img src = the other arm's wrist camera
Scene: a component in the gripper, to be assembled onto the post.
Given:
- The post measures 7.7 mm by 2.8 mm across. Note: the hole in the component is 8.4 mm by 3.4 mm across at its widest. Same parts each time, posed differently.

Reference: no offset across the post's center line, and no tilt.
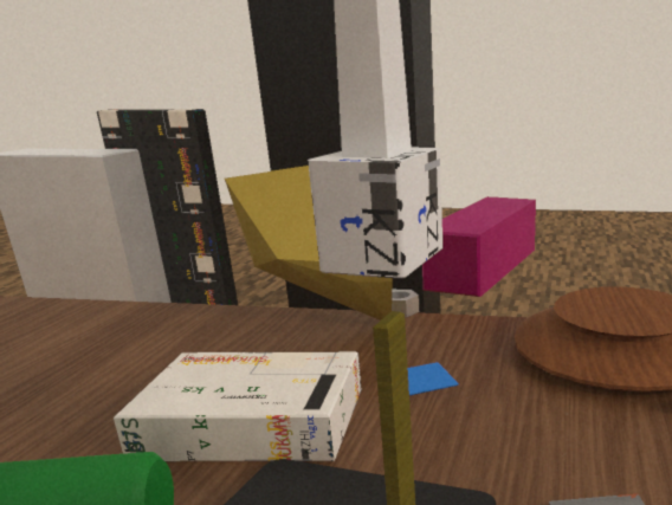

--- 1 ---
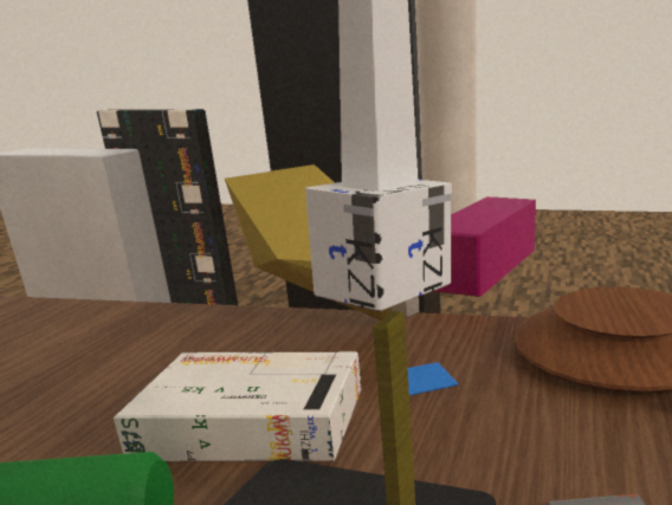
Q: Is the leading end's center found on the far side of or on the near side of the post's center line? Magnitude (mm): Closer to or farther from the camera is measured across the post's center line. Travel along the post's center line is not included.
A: near side, 2 mm

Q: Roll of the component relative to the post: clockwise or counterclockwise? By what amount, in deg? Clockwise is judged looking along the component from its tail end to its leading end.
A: clockwise, 17.4°

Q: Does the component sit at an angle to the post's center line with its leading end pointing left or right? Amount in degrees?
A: left, 1.7°

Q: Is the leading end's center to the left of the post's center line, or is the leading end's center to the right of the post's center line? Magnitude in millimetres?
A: 0 mm

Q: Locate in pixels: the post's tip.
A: [388, 317]

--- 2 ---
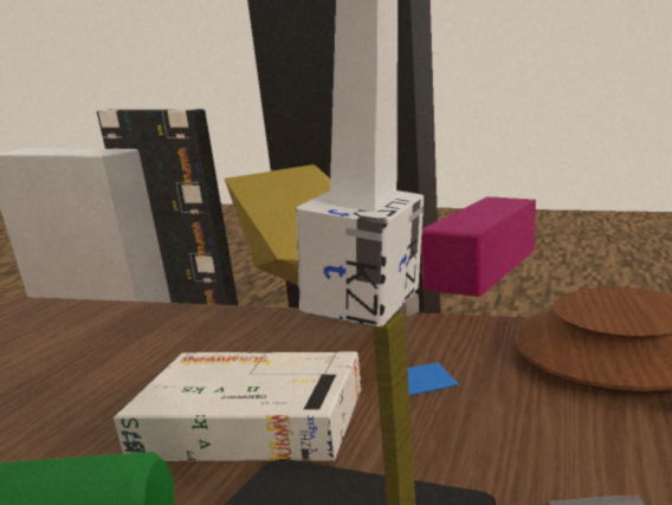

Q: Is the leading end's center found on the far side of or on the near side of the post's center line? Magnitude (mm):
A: far side, 2 mm

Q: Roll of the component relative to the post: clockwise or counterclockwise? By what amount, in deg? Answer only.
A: counterclockwise, 2.3°

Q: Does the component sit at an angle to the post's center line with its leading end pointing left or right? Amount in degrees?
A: left, 5.5°

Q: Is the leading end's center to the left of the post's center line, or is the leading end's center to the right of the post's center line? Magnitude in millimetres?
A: left, 4 mm

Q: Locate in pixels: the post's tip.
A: [388, 317]

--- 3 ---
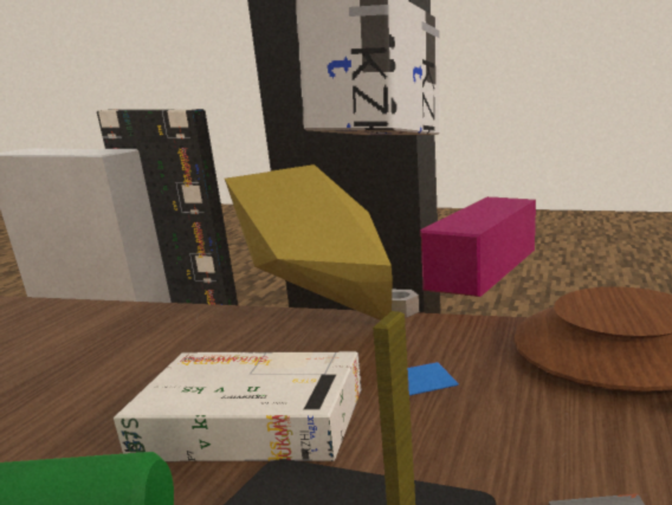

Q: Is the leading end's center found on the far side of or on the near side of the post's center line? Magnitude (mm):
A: 0 mm

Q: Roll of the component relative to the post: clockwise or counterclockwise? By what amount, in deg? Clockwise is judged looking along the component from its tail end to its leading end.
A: clockwise, 1.1°

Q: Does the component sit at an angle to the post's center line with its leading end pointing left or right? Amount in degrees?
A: left, 2.1°

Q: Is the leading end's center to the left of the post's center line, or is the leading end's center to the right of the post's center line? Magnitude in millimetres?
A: 0 mm

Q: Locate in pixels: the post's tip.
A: [388, 317]

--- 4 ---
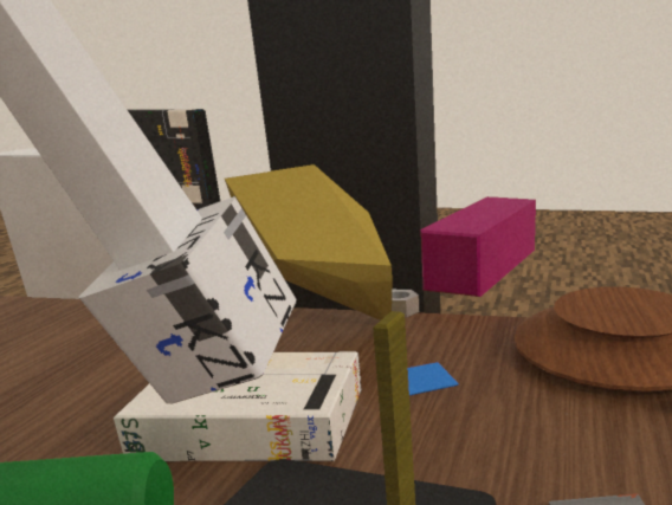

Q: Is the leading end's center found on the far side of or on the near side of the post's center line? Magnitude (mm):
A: near side, 18 mm

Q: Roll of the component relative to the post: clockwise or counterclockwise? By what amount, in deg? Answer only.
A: counterclockwise, 13.7°

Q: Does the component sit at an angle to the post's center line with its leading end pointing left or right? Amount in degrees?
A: right, 21.1°

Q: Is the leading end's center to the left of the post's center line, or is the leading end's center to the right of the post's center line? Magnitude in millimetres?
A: left, 24 mm

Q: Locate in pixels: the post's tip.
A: [388, 317]

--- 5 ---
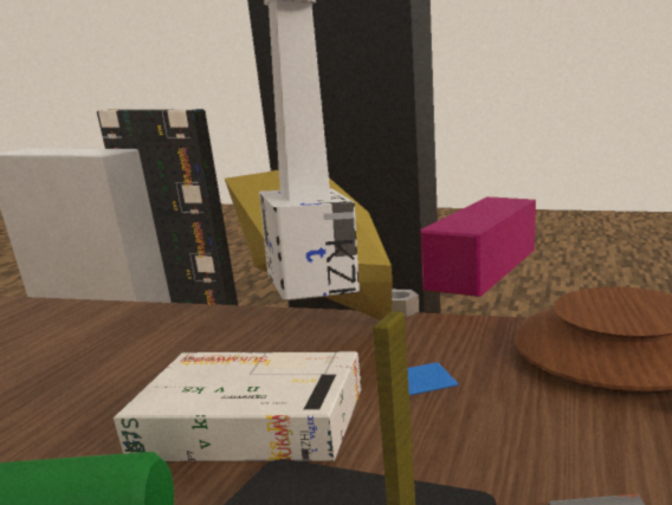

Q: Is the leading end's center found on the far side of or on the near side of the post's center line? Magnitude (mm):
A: far side, 22 mm

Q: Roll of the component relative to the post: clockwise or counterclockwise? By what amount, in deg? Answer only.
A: counterclockwise, 40.9°

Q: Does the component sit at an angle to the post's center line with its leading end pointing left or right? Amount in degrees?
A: left, 2.0°

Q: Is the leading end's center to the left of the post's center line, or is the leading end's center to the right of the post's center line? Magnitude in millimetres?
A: left, 14 mm

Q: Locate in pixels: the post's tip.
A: [388, 317]

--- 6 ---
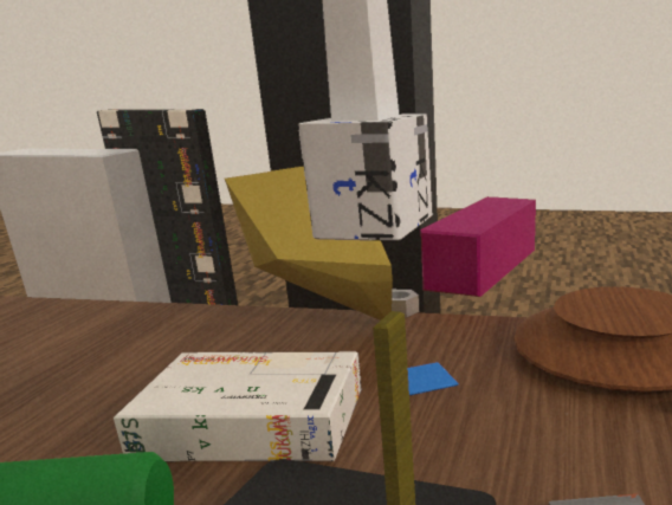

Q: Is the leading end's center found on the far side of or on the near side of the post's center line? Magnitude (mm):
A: far side, 2 mm

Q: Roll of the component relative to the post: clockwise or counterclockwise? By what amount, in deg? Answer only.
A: counterclockwise, 3.6°

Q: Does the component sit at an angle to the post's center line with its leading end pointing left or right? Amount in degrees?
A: right, 1.1°

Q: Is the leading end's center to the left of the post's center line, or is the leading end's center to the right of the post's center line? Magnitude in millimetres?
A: left, 1 mm

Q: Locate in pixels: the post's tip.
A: [388, 317]

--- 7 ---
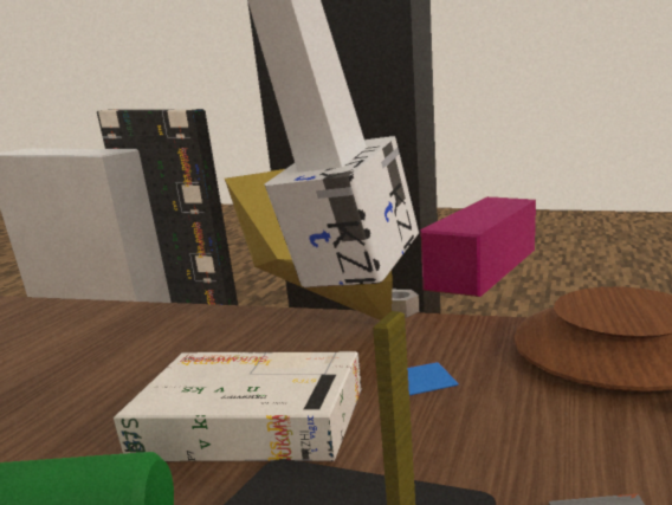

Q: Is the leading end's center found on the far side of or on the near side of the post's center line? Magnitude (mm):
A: far side, 2 mm

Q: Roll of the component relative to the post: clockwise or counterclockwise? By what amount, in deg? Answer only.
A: counterclockwise, 0.9°

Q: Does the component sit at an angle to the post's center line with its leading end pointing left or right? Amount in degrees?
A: right, 11.2°

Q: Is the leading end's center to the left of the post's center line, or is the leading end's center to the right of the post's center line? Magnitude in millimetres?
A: left, 4 mm

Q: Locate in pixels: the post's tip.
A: [388, 317]
